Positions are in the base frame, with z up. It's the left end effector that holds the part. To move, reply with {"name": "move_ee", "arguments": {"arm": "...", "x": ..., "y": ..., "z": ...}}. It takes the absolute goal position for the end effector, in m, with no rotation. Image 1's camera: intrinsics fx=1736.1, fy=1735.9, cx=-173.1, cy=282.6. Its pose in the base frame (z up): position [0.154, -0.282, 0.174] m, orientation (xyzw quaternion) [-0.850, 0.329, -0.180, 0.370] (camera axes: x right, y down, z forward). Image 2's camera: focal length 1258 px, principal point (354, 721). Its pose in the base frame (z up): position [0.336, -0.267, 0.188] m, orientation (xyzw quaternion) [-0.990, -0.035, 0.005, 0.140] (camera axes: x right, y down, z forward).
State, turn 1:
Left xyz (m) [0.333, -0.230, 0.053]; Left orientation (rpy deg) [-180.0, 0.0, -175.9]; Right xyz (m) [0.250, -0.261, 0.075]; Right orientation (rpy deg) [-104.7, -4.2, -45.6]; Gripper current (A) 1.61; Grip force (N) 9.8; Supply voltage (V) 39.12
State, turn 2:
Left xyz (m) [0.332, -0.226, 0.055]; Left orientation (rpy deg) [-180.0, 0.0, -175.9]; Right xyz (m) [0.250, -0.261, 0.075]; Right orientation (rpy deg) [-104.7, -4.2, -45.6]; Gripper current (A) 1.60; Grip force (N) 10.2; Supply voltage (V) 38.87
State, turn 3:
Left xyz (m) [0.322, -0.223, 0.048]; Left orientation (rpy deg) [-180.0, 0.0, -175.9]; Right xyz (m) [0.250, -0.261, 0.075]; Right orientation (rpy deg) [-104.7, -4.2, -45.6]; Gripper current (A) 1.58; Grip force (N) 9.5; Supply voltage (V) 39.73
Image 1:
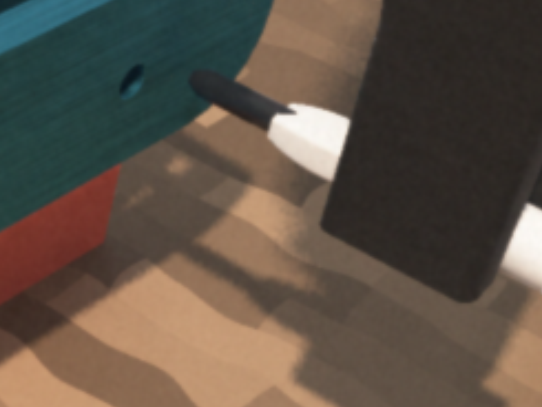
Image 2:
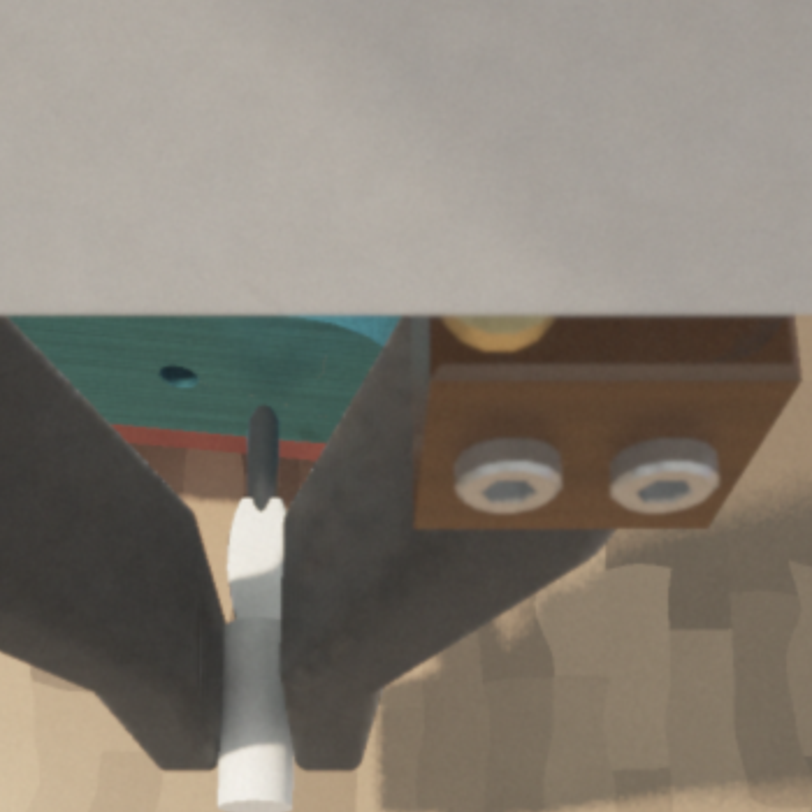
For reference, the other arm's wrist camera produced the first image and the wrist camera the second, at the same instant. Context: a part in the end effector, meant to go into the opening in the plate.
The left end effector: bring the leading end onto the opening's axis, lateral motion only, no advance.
{"name": "move_ee", "arguments": {"arm": "left", "x": 0.312, "y": -0.223, "z": 0.051}}
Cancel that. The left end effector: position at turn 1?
[0.333, -0.230, 0.053]
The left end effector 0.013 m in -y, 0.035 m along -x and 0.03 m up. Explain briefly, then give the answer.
Now at [0.322, -0.223, 0.048]
Move by [-0.035, -0.013, 0.030]
x: 0.322 - 0.035 = 0.287
y: -0.223 - 0.013 = -0.236
z: 0.048 + 0.030 = 0.078
So: {"name": "move_ee", "arguments": {"arm": "left", "x": 0.287, "y": -0.236, "z": 0.078}}
